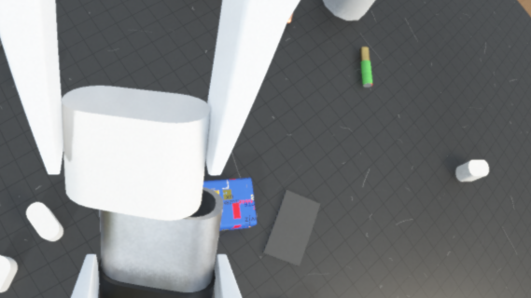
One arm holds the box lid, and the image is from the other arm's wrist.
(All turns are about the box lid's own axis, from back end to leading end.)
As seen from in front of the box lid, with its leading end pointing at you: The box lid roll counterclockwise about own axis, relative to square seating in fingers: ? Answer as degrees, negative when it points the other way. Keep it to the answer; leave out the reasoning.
+17
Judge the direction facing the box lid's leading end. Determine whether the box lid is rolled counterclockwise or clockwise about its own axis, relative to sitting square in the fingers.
counterclockwise
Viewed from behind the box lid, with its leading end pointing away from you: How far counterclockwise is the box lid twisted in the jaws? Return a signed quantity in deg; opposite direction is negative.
-17
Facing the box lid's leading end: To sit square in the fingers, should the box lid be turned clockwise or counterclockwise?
clockwise
